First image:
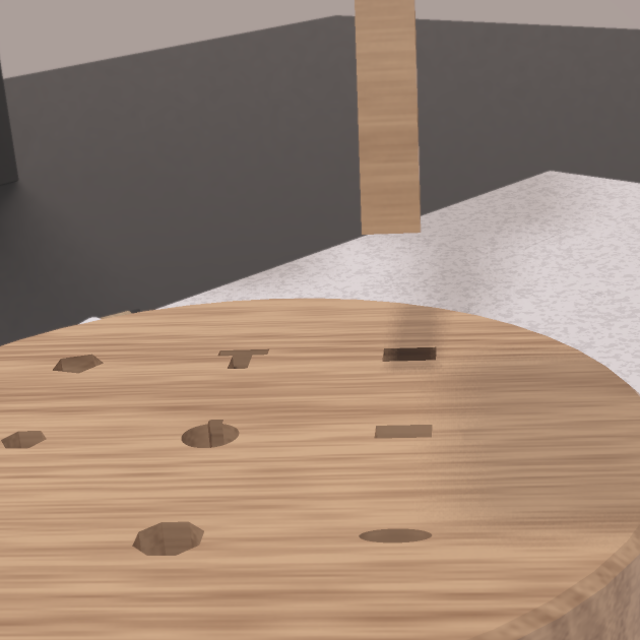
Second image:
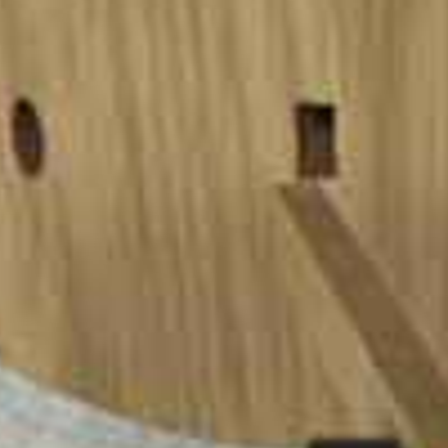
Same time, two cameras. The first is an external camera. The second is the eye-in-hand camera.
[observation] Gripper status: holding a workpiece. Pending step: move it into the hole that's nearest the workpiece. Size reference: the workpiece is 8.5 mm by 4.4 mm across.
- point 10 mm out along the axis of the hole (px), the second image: [308, 165]
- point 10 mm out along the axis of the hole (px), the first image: [400, 372]
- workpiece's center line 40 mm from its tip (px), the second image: [387, 384]
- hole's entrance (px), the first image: [403, 431]
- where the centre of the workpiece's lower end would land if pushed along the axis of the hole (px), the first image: [401, 429]
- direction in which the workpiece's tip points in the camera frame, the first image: [0.04, 0.99, 0.11]
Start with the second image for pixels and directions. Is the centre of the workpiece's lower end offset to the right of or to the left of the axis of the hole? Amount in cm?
right, 0.1 cm
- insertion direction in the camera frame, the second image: [-0.01, -0.48, 0.88]
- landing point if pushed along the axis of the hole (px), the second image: [322, 137]
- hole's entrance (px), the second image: [315, 140]
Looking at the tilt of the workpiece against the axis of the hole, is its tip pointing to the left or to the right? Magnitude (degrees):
left, 15 degrees
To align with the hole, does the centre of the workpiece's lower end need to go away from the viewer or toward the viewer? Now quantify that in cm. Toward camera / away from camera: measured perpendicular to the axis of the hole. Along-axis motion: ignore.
away, 0.1 cm
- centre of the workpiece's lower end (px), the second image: [297, 224]
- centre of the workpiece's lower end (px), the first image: [391, 233]
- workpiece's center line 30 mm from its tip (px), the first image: [385, 26]
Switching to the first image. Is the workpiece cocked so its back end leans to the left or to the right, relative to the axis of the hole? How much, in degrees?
right, 1 degree
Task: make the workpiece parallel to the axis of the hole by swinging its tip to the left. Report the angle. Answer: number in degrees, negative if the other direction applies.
-1
